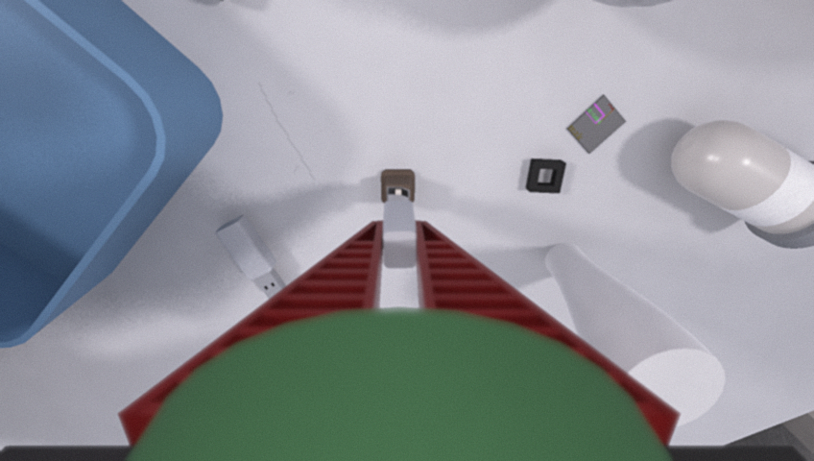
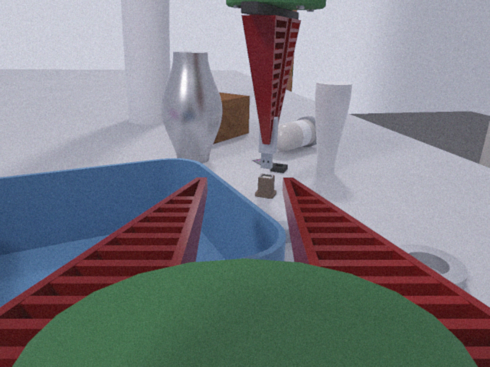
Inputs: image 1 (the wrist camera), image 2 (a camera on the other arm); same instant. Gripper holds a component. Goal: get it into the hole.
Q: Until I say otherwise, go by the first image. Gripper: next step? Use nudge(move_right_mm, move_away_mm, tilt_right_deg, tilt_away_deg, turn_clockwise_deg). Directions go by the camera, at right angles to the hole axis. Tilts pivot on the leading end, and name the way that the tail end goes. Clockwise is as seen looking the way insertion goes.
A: nudge(0.1, 0.0, 0, 0, 0)
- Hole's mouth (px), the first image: (398, 198)
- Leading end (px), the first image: (398, 204)
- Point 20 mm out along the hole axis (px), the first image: (399, 217)
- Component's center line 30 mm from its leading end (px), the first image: (399, 239)
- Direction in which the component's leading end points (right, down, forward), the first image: [-0.01, -0.40, 0.92]
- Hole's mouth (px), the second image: (266, 176)
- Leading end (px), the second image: (266, 167)
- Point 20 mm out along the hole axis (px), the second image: (267, 150)
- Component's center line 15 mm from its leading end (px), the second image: (267, 148)
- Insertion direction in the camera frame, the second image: [-0.02, 0.94, 0.35]
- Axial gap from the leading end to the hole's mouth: 7.0 mm
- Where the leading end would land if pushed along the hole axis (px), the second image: (266, 176)
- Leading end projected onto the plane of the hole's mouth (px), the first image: (398, 198)
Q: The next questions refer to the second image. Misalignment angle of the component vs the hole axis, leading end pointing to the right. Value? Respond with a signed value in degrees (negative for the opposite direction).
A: 0
